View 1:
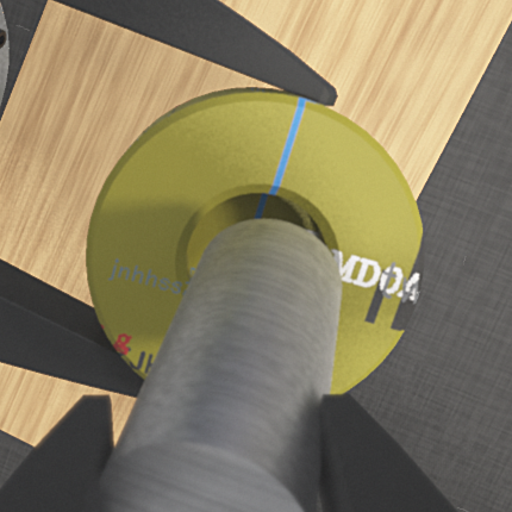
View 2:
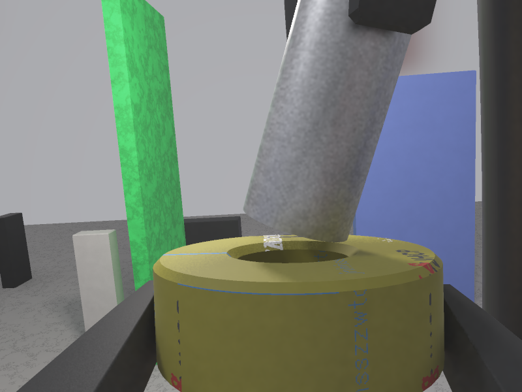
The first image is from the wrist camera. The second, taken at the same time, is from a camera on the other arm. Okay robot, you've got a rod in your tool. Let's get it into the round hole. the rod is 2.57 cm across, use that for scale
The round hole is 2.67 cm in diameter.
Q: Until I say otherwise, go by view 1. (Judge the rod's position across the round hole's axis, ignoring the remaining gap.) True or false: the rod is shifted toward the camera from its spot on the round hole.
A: False
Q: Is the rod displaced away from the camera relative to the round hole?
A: Yes
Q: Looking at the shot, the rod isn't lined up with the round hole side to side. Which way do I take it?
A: Left
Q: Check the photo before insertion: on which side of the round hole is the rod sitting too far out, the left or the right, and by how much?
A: The right, 1.3 mm
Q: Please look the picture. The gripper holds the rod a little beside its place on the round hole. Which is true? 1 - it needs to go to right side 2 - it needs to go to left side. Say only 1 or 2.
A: 2
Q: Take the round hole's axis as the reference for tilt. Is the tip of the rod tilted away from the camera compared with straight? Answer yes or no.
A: no
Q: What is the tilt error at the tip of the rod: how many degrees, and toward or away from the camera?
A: 11° toward the camera
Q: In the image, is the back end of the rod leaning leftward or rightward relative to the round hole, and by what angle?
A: Leftward, 15°
